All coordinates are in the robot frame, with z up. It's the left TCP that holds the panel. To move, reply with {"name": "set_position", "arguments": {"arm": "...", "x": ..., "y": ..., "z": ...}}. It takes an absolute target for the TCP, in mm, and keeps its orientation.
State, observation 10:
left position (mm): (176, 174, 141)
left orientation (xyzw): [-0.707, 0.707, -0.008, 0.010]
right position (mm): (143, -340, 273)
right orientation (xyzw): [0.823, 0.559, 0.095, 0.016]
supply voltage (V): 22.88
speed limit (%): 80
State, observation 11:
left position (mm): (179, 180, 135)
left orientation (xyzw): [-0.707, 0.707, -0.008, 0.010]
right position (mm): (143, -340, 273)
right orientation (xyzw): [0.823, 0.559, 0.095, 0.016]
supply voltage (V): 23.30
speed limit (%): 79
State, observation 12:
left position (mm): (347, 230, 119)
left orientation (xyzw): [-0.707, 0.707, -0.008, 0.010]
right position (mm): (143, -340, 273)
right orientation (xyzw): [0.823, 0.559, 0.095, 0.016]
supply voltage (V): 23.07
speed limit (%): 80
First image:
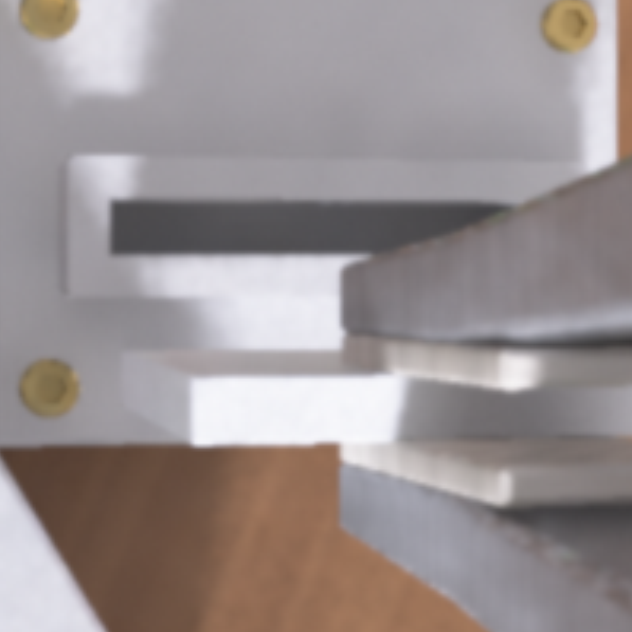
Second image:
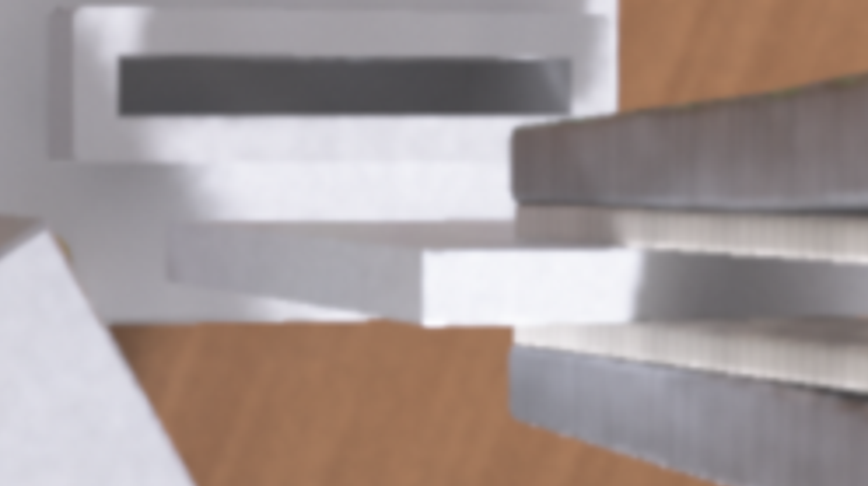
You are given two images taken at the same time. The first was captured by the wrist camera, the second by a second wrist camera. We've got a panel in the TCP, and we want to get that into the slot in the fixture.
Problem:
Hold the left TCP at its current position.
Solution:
{"name": "set_position", "arguments": {"arm": "left", "x": 347, "y": 230, "z": 119}}
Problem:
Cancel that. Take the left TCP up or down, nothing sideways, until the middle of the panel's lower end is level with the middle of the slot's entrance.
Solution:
{"name": "set_position", "arguments": {"arm": "left", "x": 347, "y": 230, "z": 107}}
